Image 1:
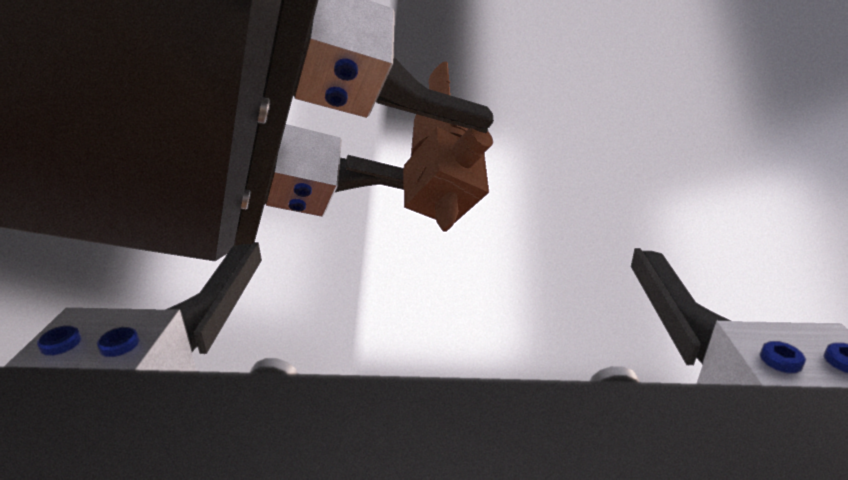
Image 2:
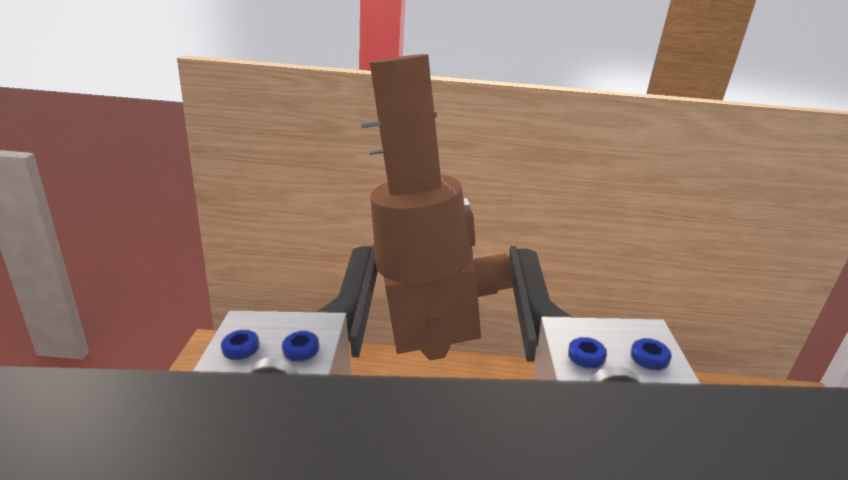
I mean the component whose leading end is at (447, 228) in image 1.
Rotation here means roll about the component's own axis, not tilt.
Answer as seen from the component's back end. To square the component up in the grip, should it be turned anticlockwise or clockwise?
Clockwise
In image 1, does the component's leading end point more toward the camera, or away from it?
Toward
